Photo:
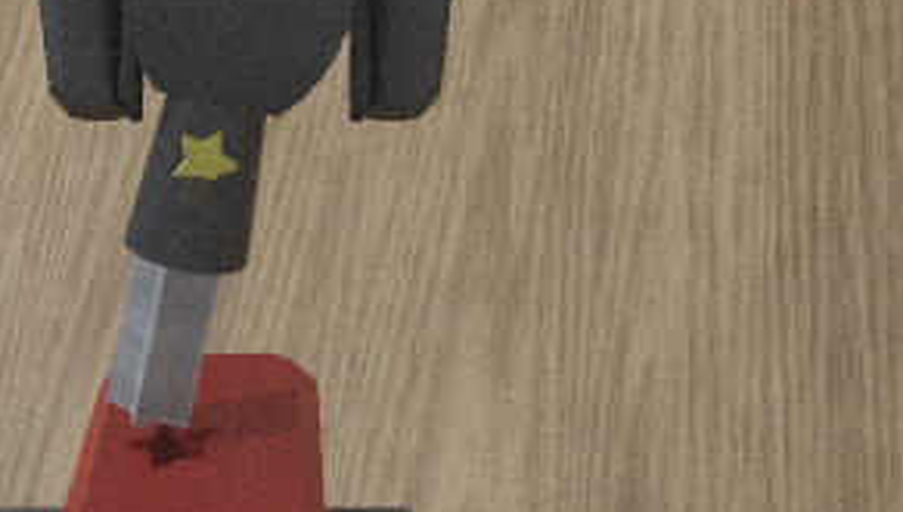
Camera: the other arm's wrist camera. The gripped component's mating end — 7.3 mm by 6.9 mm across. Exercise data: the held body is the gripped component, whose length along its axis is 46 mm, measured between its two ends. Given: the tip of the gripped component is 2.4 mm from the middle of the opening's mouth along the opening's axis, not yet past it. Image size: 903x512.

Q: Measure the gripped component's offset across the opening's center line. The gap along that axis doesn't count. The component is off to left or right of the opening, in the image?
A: Left
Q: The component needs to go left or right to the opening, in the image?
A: Right
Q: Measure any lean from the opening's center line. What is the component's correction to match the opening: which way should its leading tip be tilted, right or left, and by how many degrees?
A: Right, 12 degrees
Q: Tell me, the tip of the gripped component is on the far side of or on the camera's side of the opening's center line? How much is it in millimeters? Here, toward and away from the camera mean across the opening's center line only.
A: far side, 1.6 mm
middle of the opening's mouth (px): (174, 444)
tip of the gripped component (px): (151, 409)
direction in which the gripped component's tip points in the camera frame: [-0.21, 0.95, 0.22]
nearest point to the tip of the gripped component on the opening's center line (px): (173, 417)
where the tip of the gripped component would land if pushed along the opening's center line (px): (152, 435)
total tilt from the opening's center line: 12 degrees
